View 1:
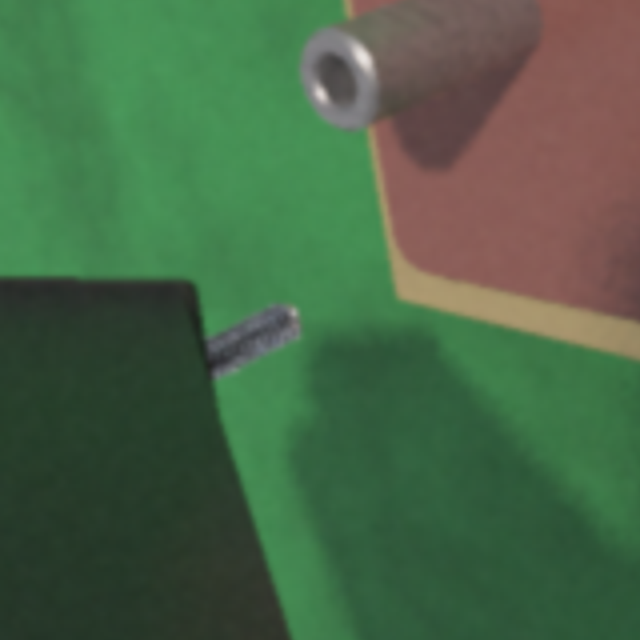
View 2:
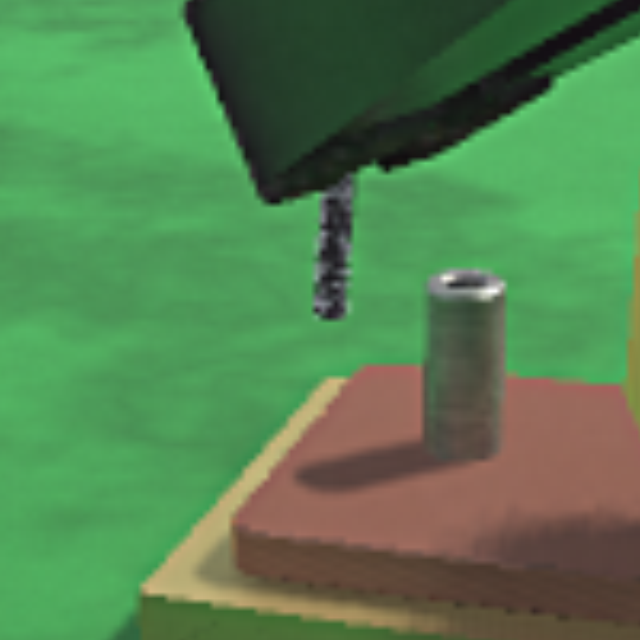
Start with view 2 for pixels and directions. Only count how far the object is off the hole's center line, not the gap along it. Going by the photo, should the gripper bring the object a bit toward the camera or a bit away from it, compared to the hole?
A bit away from the camera, 15.5 mm.

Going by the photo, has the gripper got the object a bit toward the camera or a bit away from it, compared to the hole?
A bit toward the camera, 15.5 mm.

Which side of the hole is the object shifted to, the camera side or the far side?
The camera side, 15.5 mm.

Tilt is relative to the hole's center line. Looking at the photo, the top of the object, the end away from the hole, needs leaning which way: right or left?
left

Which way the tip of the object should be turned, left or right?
It should be turned to the right.

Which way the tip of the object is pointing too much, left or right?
It points too much to the left.

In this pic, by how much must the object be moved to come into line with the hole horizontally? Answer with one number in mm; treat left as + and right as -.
-11.7 mm

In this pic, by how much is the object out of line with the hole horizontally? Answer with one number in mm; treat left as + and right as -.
+11.7 mm
